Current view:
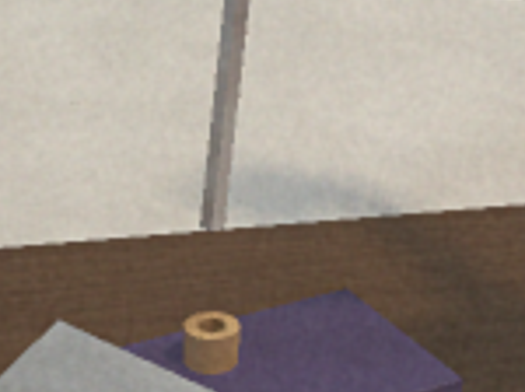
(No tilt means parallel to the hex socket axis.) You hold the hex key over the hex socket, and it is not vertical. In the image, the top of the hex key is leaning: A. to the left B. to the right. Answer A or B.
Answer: B
